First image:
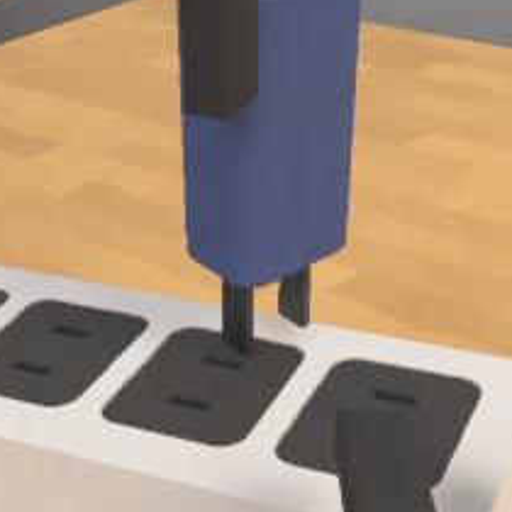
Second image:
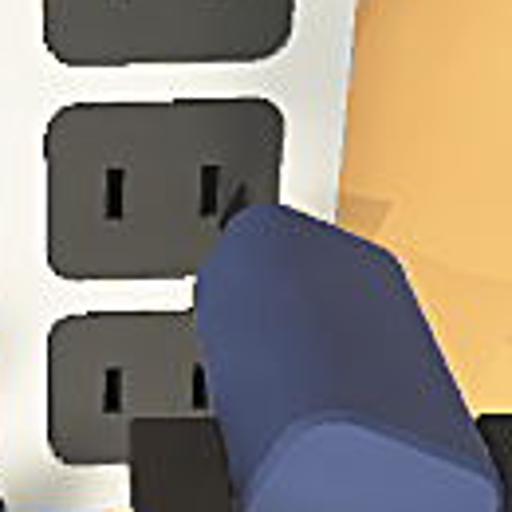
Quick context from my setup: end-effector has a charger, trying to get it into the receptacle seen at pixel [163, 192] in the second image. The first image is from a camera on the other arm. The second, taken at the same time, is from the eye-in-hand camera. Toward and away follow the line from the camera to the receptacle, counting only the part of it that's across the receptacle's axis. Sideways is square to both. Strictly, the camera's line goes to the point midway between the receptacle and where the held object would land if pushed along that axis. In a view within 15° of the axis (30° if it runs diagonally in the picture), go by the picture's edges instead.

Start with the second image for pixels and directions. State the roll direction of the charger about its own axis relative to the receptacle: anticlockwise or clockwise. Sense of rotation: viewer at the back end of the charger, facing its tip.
clockwise
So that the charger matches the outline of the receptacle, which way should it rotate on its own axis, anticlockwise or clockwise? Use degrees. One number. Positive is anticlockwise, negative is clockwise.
25
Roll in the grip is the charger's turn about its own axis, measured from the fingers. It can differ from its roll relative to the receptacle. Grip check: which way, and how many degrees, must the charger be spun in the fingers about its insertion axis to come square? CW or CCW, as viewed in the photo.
CCW 25°
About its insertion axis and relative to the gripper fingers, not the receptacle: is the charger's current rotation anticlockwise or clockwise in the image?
clockwise
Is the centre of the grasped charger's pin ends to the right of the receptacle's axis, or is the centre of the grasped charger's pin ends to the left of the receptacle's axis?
right
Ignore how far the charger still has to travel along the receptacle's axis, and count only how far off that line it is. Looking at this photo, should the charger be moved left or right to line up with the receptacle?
It should be moved left.
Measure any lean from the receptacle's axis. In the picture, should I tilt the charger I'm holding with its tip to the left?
Yes
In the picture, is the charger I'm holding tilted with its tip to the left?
No
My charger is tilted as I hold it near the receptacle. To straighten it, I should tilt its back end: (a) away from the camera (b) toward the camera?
b
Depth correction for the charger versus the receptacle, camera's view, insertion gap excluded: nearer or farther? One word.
nearer
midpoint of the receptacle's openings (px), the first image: [205, 381]
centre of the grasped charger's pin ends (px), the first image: [266, 335]
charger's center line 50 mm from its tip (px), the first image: [268, 52]
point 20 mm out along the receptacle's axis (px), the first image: [197, 273]
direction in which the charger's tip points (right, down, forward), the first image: [0.02, 0.78, 0.62]
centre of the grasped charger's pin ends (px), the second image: [275, 222]
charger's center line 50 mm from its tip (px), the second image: [344, 437]
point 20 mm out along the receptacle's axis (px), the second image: [185, 253]
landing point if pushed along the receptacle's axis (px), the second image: [273, 218]
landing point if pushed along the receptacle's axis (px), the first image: [266, 341]
